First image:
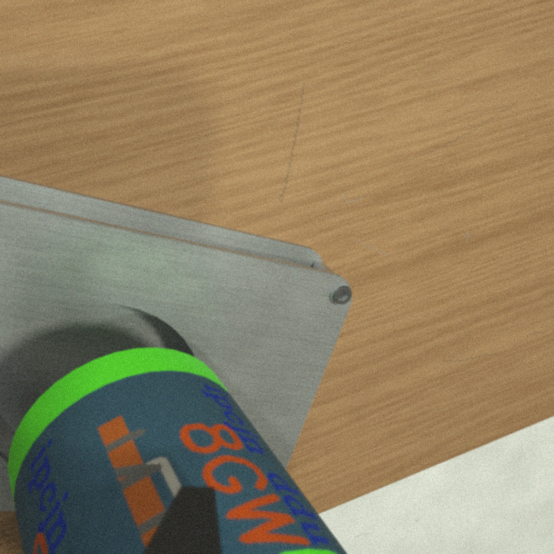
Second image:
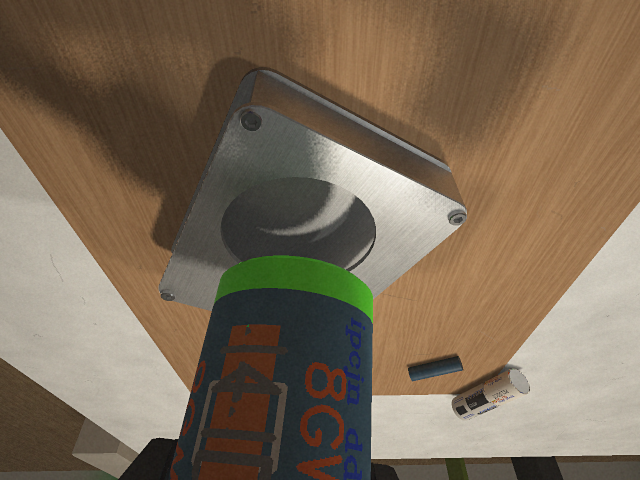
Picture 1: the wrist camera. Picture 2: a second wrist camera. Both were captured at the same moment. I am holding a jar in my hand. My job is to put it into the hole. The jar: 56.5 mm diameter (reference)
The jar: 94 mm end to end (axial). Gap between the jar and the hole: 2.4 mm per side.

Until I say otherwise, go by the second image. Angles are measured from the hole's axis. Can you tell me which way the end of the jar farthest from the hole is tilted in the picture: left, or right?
Left

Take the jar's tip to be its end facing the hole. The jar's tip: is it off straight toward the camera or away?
Toward, by 10°.

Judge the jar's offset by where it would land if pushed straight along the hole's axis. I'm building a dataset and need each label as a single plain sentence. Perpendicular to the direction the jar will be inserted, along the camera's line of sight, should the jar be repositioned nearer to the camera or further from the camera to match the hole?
It should be repositioned nearer to the camera.
